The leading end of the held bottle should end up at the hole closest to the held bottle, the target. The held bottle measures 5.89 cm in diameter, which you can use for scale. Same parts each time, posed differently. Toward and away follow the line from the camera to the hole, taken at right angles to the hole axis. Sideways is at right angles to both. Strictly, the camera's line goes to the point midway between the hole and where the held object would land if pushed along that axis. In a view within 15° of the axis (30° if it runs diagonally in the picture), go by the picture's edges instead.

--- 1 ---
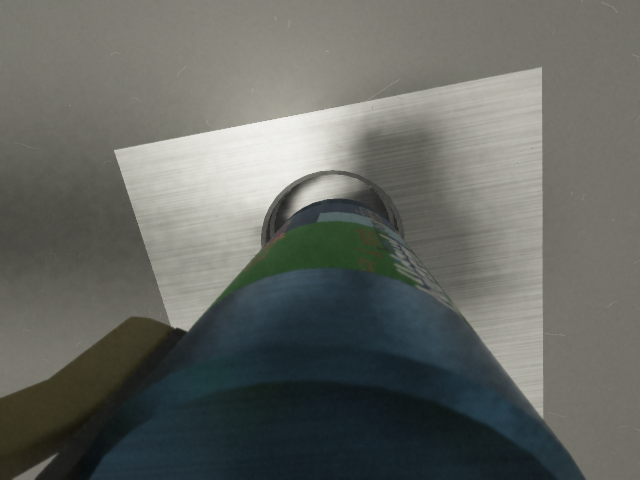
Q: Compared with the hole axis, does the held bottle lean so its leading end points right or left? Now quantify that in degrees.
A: 2° right
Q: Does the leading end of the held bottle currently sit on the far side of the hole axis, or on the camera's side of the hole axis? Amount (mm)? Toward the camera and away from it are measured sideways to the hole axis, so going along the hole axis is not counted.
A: 4.9 mm to the far side

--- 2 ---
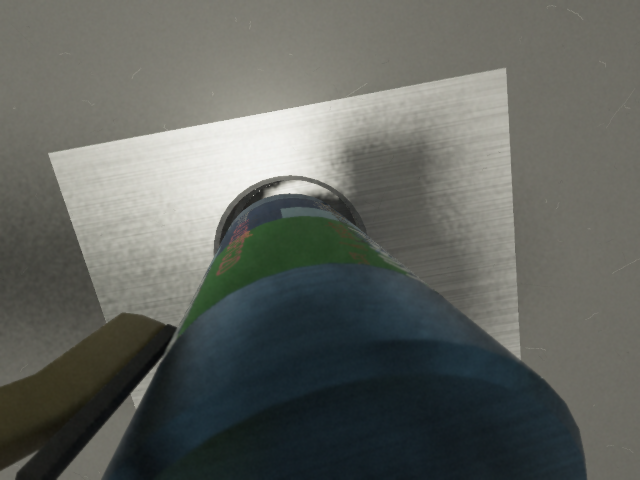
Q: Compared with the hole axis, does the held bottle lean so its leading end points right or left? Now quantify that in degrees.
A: 11° left
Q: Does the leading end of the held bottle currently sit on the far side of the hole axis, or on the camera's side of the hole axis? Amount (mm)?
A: 0.7 mm to the far side

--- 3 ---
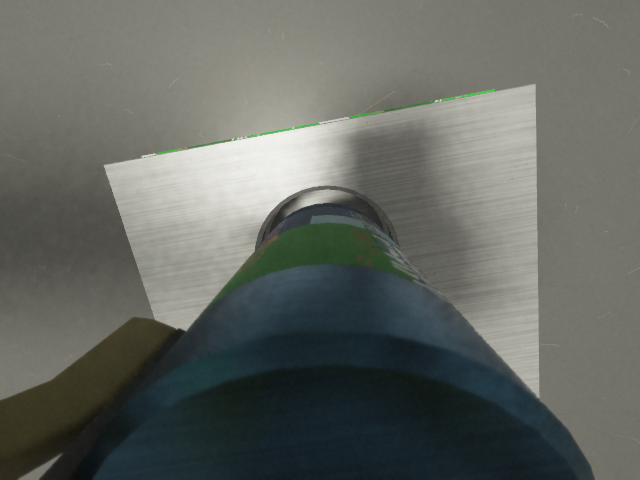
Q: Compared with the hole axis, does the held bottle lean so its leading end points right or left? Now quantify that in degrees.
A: 0°
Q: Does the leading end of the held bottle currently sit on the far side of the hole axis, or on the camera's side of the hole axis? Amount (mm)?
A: 0.0 mm

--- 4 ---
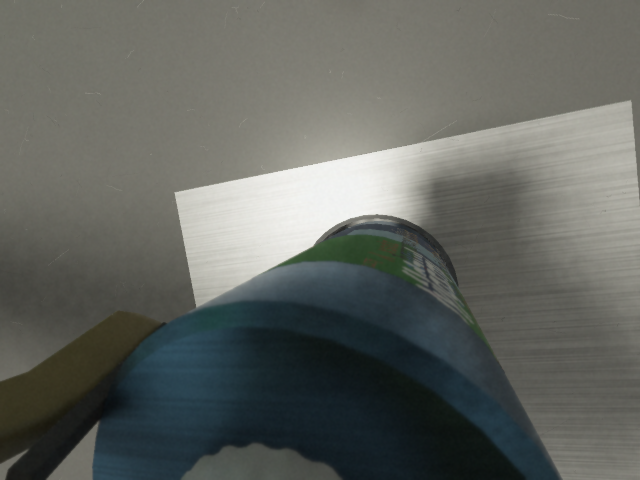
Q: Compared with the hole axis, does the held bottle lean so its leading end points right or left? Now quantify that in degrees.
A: 3° right
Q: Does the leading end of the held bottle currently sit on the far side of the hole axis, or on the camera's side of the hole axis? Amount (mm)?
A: 4.0 mm to the camera's side

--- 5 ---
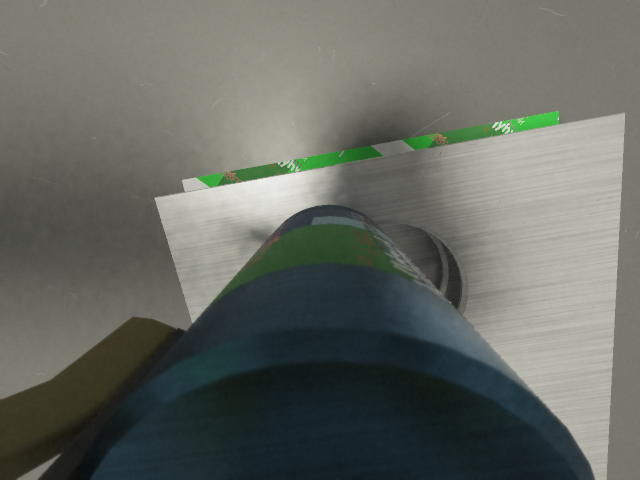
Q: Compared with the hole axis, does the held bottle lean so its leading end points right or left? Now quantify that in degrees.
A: 0°
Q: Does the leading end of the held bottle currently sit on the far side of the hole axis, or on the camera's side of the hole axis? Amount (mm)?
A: 20.9 mm to the camera's side

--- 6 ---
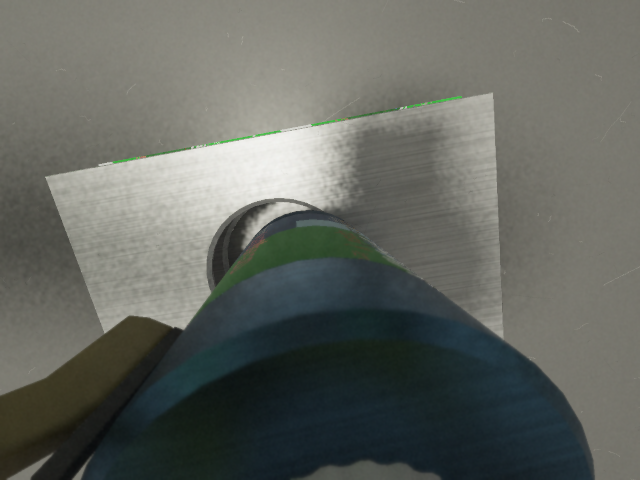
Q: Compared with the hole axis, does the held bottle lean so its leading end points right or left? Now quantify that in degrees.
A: 5° left
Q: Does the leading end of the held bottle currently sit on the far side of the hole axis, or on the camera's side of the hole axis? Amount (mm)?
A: 5.4 mm to the camera's side
